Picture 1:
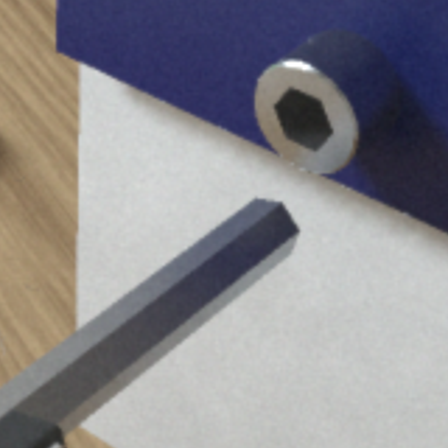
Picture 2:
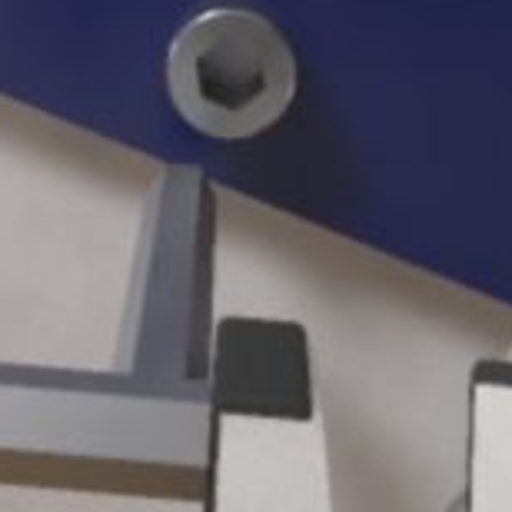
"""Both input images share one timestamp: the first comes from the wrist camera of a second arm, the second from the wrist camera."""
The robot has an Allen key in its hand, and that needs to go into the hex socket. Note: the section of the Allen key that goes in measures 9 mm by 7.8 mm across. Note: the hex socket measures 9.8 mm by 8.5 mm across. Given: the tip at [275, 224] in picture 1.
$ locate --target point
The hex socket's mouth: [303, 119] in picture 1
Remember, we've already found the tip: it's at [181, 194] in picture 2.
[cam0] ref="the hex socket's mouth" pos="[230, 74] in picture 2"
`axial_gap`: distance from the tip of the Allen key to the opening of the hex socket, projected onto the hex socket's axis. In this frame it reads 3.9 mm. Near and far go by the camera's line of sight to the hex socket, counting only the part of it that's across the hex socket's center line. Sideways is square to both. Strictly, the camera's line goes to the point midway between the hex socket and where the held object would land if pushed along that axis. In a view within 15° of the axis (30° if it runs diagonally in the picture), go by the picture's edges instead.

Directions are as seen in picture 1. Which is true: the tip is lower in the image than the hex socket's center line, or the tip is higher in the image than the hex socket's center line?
lower
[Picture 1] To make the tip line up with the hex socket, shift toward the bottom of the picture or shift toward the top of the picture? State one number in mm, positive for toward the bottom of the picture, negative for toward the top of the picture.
-8.7
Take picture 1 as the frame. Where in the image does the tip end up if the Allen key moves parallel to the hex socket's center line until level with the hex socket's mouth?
[291, 210]
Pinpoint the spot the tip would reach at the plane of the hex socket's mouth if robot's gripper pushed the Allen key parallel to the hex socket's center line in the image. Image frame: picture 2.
[183, 184]
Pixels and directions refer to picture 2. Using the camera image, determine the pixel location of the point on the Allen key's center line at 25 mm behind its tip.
[174, 259]
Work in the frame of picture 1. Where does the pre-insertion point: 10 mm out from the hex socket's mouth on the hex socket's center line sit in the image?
[260, 151]
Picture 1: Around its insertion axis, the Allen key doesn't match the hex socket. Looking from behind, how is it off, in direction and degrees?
Counter-clockwise by 17.6°
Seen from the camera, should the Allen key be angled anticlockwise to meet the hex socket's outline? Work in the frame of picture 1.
No
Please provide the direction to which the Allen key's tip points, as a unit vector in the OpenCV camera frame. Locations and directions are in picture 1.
[0.65, -0.31, 0.70]
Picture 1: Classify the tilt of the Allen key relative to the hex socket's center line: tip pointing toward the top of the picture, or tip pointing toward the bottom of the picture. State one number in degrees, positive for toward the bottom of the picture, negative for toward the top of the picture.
+1.3
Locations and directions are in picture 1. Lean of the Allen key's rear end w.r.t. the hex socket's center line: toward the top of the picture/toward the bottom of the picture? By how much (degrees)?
1.3° up
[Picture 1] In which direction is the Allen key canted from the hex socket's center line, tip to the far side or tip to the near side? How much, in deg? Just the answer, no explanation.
1.9° to the far side
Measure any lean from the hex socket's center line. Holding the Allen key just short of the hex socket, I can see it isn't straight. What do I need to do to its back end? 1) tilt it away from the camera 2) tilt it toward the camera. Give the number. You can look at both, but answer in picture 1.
1
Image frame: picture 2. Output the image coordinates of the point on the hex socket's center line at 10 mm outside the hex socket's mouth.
[229, 94]
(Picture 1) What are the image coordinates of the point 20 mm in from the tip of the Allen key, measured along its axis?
[188, 291]
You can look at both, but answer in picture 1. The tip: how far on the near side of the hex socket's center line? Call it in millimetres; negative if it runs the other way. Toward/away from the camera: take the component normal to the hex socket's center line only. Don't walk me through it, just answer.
-12.9
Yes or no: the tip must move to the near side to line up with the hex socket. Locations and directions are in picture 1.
yes
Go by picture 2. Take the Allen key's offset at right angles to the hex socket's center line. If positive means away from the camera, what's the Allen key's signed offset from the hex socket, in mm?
+14.9 mm
